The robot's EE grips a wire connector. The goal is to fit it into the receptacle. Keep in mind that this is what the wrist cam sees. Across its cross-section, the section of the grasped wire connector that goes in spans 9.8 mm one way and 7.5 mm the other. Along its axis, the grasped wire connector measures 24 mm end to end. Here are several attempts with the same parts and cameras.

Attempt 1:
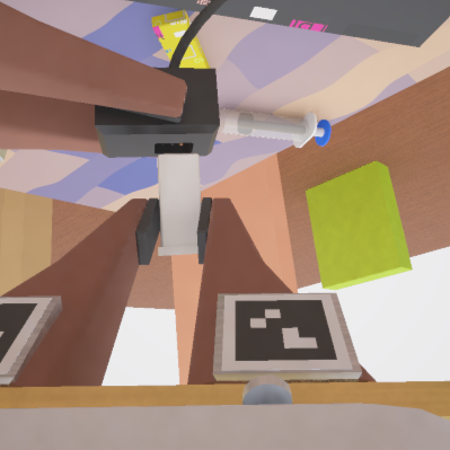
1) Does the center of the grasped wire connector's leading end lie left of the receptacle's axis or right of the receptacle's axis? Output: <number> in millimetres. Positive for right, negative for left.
0.9
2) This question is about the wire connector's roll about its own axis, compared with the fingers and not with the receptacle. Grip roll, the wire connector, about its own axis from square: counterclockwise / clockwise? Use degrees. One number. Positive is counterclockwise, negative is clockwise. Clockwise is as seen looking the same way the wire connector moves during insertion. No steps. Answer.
-11
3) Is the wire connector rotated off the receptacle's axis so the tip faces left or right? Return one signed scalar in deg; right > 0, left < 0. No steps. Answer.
0
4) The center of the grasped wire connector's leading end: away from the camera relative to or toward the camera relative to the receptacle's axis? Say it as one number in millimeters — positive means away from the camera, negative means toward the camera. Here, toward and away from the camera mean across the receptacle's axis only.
-10.8
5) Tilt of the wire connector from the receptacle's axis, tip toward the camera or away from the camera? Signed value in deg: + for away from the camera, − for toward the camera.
-11

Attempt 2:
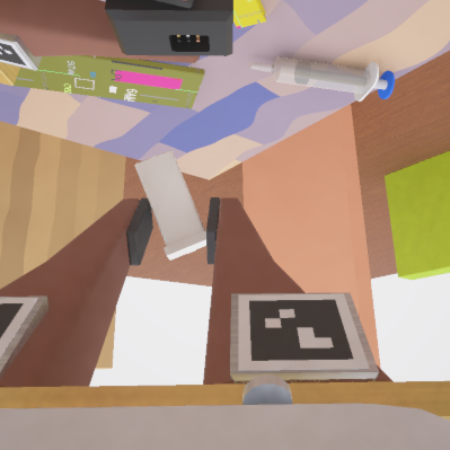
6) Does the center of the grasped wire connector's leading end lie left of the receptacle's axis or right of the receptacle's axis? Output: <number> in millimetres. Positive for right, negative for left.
-8.0
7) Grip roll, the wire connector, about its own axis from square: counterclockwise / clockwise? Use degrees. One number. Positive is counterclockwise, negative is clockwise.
-2
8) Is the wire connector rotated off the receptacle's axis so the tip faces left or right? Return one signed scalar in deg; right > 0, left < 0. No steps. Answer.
-22
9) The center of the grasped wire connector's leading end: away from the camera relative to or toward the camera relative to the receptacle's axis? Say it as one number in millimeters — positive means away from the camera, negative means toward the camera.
3.1

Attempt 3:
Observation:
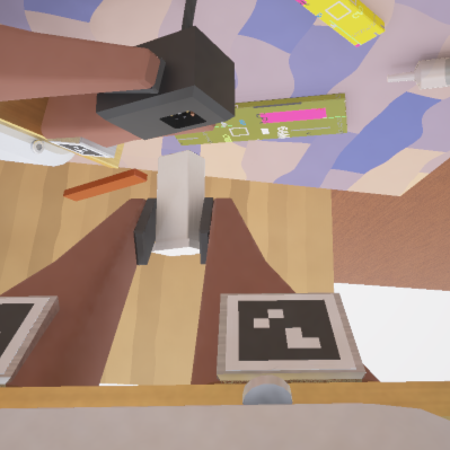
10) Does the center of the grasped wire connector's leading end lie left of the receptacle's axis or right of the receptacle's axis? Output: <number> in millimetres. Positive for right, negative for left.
-0.1
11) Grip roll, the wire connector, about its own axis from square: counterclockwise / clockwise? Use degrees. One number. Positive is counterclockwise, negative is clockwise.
30
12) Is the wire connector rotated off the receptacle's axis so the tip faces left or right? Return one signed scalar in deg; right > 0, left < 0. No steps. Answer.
0
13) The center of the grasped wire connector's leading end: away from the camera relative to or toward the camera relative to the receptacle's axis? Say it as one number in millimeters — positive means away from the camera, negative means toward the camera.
-2.1
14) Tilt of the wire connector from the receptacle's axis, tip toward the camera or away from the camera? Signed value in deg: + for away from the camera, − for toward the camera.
1

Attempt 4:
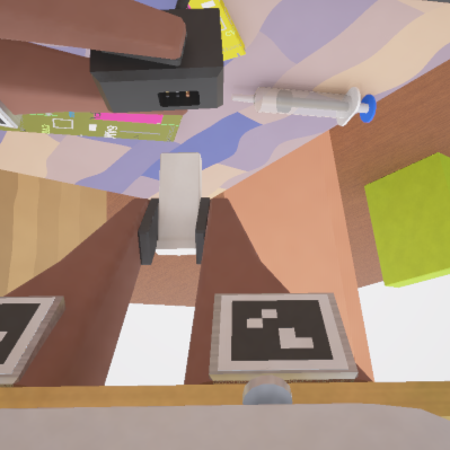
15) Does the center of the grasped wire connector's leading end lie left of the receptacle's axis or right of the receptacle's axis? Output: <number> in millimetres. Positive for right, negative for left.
-0.1
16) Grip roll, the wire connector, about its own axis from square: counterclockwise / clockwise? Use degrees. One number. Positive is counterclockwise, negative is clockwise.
0
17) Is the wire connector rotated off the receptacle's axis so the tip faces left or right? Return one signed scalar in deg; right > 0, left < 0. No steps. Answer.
4
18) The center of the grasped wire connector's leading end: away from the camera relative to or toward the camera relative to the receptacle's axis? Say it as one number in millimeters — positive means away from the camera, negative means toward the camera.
3.8

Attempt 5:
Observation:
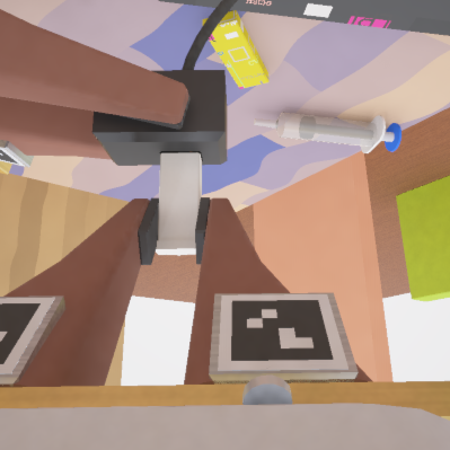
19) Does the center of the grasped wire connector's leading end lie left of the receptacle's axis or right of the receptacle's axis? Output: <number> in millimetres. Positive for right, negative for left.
0.0
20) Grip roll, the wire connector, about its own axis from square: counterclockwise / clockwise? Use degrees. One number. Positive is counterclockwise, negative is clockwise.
0
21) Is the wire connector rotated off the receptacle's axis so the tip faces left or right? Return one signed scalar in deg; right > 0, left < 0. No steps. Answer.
0
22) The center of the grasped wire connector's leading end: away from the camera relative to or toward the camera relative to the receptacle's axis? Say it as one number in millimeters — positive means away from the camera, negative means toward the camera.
0.0
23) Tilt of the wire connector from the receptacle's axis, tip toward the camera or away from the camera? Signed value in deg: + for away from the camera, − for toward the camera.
0

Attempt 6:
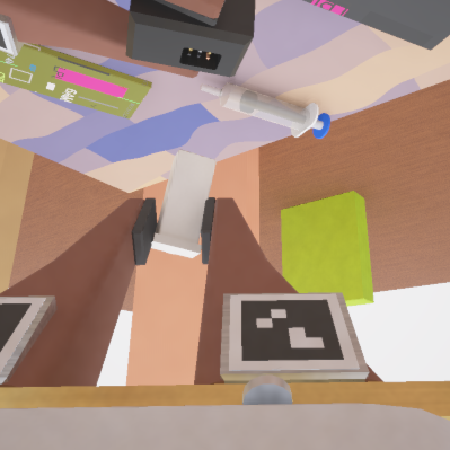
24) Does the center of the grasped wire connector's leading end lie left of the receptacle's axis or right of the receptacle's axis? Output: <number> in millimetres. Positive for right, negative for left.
0.7
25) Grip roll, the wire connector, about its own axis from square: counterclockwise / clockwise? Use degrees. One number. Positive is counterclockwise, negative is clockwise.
-19
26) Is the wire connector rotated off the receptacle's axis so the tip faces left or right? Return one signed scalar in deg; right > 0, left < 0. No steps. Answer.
8
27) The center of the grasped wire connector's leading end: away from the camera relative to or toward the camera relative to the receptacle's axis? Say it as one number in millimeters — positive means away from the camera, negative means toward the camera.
1.9
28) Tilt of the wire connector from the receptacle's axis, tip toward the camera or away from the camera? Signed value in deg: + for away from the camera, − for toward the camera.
1

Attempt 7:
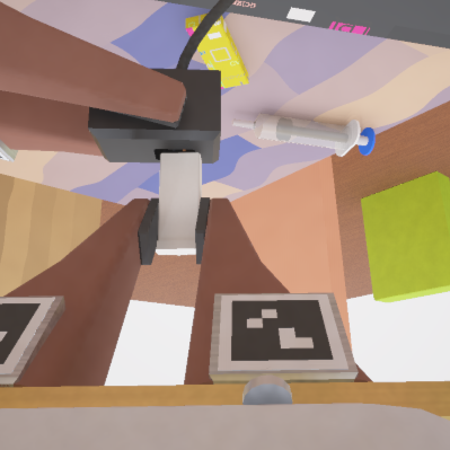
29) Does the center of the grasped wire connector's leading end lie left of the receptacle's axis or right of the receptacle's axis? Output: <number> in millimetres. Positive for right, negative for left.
1.6
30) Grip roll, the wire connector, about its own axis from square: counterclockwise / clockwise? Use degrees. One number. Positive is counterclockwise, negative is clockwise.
0
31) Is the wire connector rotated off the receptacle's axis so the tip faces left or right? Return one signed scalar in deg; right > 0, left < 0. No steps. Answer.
0
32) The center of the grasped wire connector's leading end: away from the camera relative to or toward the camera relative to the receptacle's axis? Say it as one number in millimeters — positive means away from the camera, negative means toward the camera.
-0.9
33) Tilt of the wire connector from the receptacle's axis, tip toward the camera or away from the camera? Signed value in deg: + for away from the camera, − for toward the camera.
0

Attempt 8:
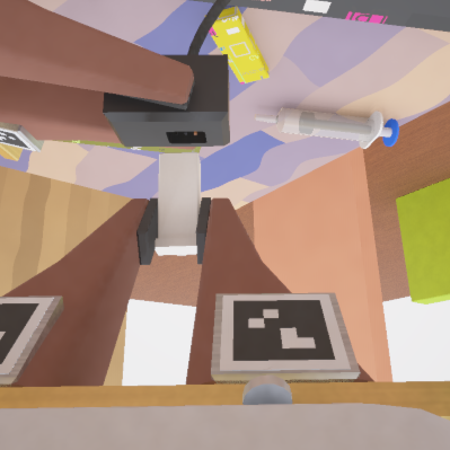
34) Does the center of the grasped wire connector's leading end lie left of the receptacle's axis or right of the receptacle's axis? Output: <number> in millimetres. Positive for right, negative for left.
-1.5
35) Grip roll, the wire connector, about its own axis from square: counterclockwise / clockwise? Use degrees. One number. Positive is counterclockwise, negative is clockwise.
0
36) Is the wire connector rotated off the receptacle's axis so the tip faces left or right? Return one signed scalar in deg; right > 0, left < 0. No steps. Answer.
-1
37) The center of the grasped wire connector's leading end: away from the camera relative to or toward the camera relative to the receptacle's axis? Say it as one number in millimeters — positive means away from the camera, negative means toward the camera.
-3.8
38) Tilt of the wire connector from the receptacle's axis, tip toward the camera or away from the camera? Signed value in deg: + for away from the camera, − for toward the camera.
4
